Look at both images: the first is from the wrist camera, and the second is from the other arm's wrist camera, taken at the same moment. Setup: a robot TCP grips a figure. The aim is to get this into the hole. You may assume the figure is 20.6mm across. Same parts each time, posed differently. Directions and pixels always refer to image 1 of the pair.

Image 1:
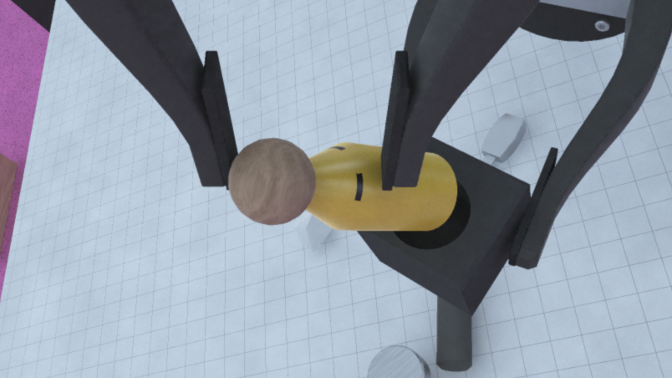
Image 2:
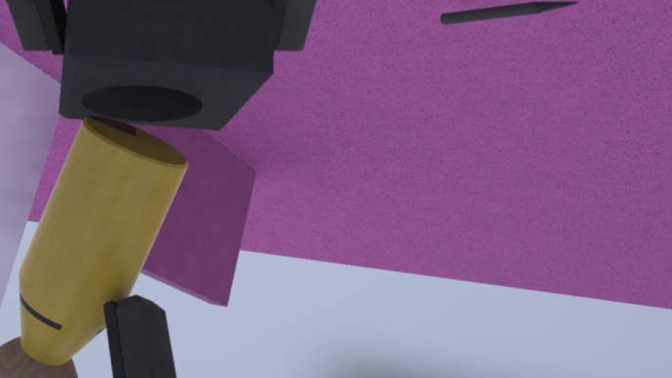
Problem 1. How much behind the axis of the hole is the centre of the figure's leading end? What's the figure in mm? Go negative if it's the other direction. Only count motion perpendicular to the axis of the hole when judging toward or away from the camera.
2.1
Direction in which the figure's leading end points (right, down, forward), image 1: [0.74, 0.01, 0.68]

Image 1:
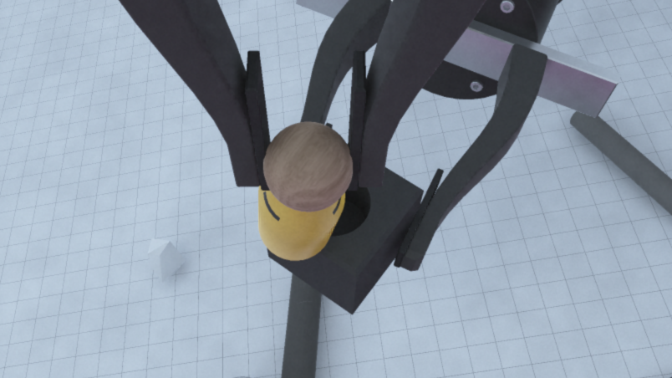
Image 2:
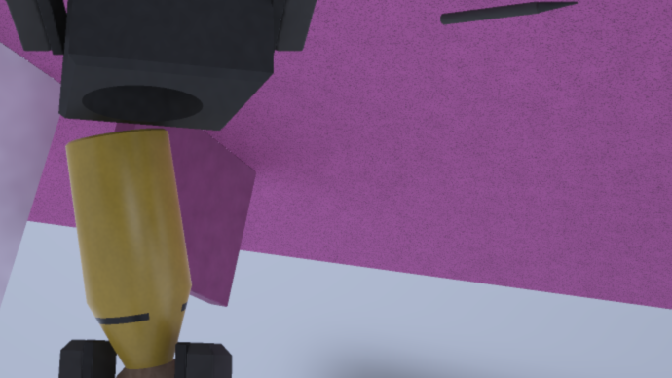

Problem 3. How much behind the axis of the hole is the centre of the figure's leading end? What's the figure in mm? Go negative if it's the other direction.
-8.7
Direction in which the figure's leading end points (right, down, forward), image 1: [-0.08, 0.23, 0.97]

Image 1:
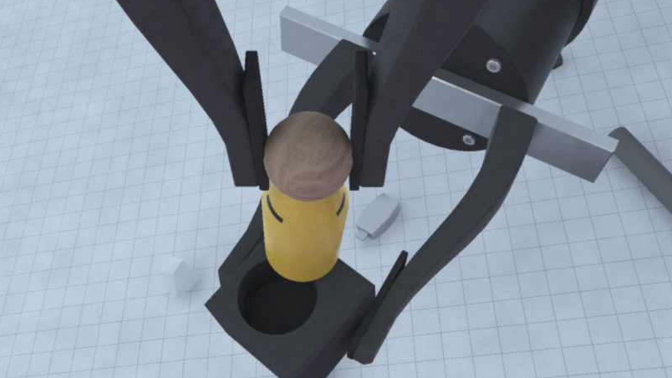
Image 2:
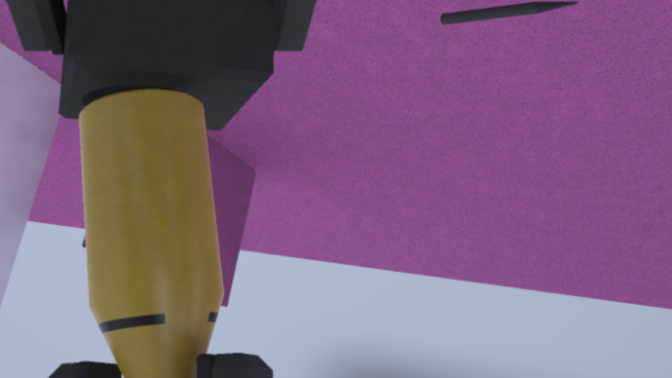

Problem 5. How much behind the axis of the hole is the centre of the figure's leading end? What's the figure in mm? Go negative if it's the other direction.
8.9
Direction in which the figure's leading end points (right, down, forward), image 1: [-0.04, 0.39, 0.92]

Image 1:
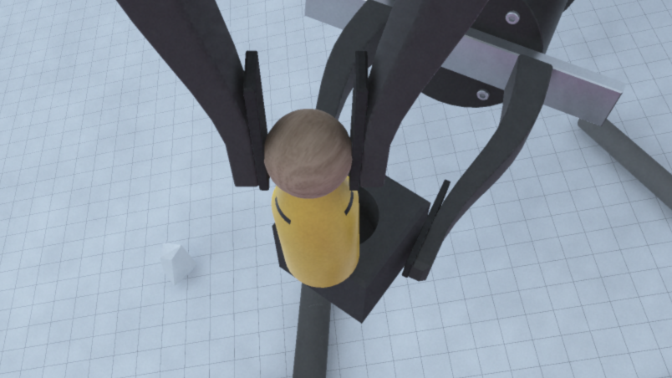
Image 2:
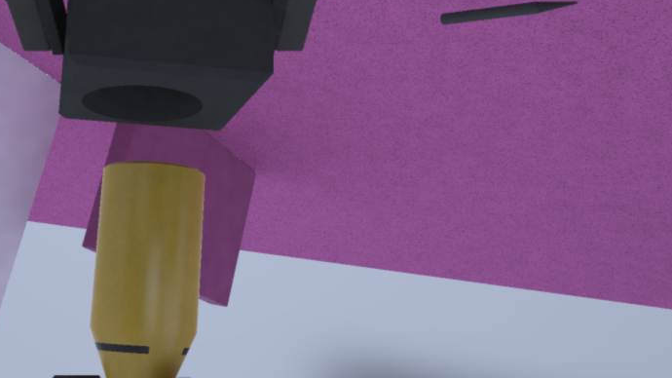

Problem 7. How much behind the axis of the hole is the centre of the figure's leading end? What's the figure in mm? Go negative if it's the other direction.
-16.3
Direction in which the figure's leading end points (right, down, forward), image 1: [0.06, 0.43, 0.90]
